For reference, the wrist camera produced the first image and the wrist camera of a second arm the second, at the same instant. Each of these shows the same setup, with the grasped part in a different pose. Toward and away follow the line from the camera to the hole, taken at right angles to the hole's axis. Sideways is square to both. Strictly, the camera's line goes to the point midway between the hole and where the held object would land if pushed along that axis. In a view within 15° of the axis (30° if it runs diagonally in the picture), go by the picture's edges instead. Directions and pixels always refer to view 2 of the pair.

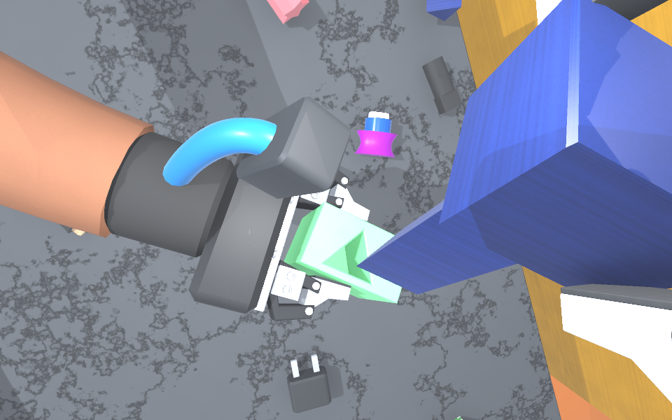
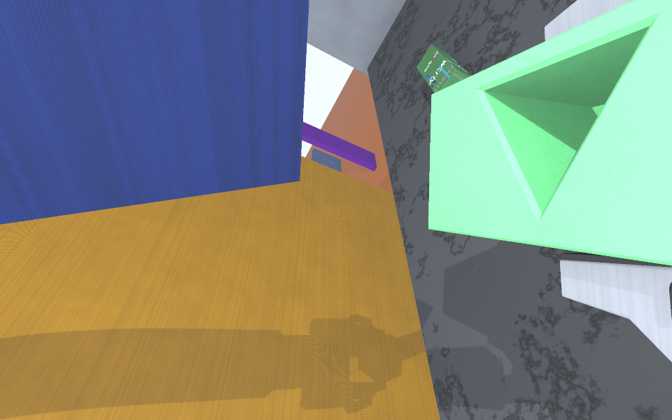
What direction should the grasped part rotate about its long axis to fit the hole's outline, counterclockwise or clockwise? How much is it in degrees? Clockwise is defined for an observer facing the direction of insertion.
counterclockwise, 2.4°
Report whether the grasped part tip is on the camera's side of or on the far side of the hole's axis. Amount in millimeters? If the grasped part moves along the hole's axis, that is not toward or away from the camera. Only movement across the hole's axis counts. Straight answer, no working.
far side, 2.8 mm
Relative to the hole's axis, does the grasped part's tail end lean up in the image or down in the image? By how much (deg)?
down, 7.4°
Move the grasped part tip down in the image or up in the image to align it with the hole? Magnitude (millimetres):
down, 3.3 mm
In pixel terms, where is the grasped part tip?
[282, 56]
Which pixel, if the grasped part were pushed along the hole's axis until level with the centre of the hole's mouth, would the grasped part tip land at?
[535, 95]

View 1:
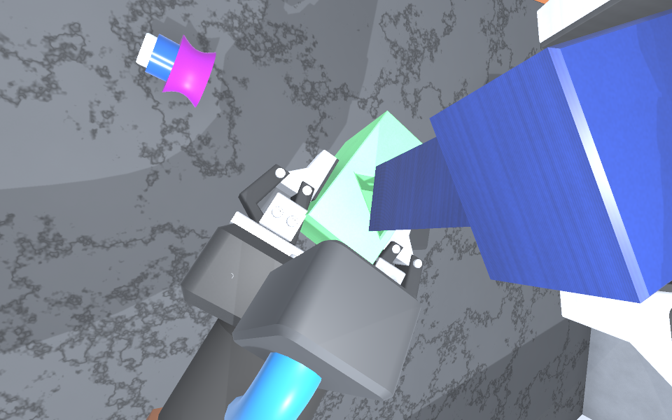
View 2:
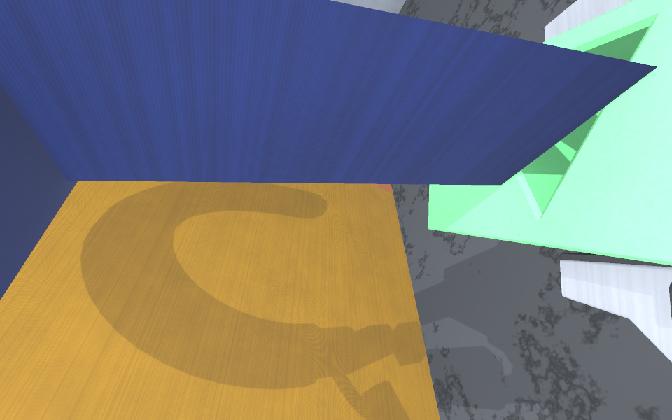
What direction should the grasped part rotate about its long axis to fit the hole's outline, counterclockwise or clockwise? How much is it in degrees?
counterclockwise, 30.2°
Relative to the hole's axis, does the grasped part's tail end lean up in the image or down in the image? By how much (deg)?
down, 1.0°
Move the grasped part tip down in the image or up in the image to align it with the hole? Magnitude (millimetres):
down, 2.5 mm
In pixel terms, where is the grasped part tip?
[540, 100]
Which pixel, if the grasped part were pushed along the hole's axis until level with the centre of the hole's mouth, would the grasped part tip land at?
[542, 101]

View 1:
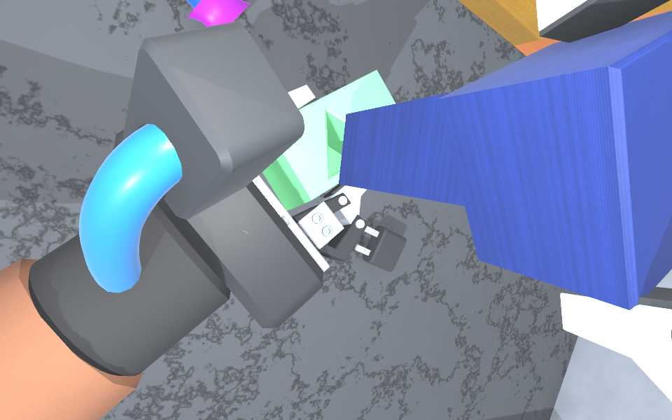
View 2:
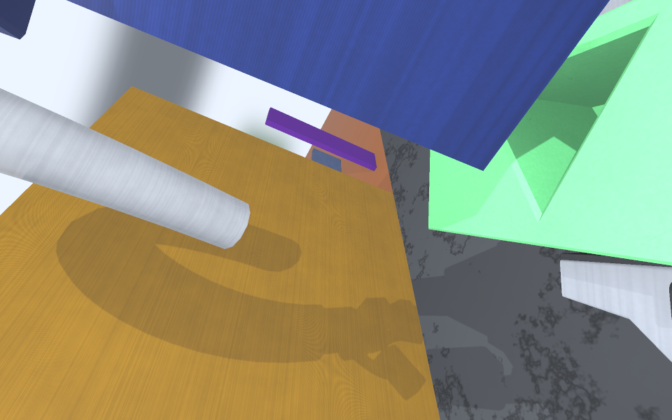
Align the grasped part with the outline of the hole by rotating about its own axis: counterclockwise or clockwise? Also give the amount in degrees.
counterclockwise, 4.0°
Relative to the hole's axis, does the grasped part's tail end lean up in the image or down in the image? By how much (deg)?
up, 14.4°
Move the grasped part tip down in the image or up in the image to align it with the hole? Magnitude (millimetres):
down, 6.1 mm
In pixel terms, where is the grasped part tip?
[512, 75]
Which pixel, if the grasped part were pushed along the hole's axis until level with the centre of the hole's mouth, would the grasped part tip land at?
[544, 80]

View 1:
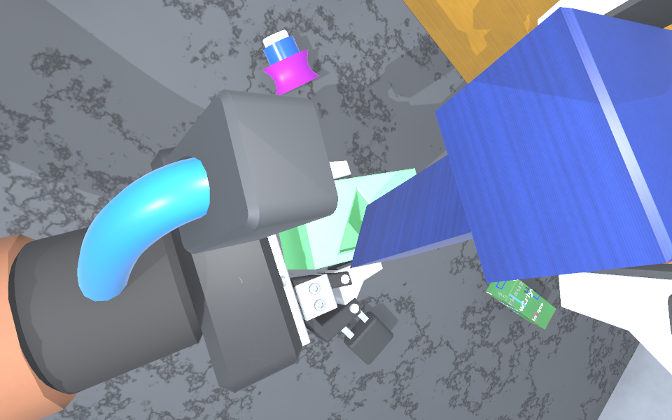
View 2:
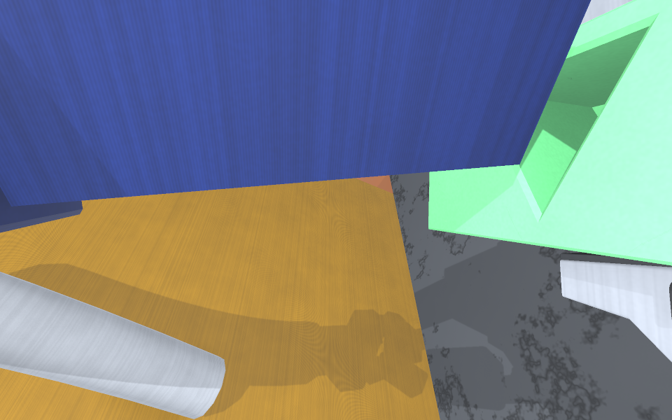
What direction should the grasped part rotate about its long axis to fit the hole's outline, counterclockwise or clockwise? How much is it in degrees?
counterclockwise, 2.8°
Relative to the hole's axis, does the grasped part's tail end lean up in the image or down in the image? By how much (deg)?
down, 7.1°
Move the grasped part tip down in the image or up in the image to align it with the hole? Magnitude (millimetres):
down, 8.2 mm
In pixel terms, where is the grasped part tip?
[518, 63]
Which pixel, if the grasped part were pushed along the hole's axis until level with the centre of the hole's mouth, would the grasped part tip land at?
[547, 68]

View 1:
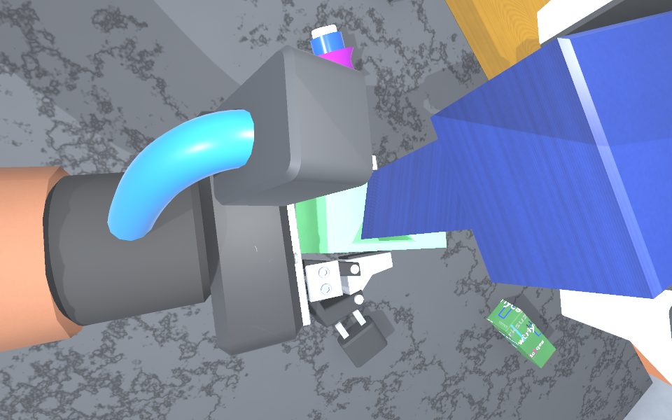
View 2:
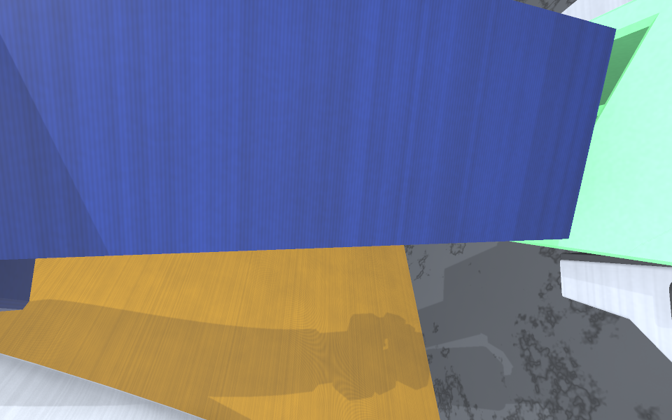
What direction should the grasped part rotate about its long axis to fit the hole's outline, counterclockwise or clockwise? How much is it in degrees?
clockwise, 19.4°
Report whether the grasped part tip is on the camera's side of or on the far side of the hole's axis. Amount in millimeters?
camera's side, 4.8 mm
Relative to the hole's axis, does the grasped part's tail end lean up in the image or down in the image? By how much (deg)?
0.0°
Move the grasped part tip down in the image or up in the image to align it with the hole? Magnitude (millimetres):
up, 4.2 mm
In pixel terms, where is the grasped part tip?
[539, 138]
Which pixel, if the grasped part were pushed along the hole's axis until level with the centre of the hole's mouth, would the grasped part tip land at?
[557, 140]

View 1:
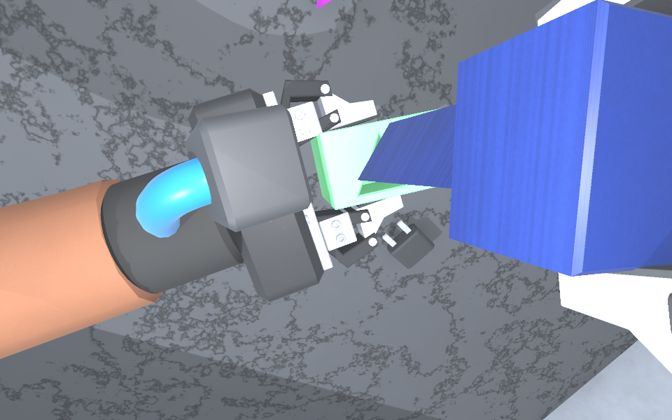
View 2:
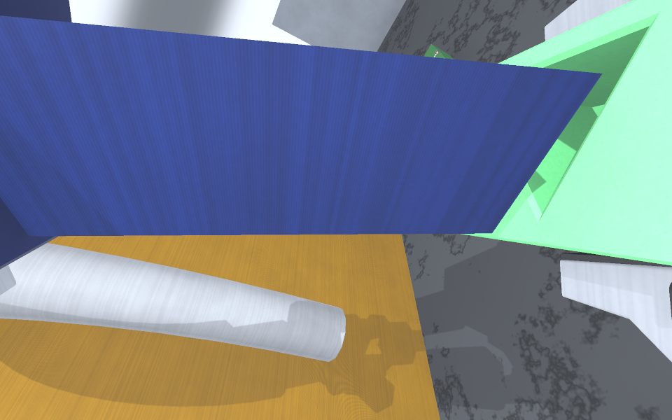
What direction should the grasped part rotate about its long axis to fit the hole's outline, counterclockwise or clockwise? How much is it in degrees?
counterclockwise, 13.1°
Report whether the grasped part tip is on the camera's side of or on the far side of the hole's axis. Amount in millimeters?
camera's side, 2.3 mm
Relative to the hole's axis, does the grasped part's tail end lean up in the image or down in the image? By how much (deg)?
down, 2.6°
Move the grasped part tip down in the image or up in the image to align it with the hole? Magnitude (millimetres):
up, 4.7 mm
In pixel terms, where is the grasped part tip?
[509, 137]
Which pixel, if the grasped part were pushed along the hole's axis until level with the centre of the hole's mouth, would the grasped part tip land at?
[545, 141]
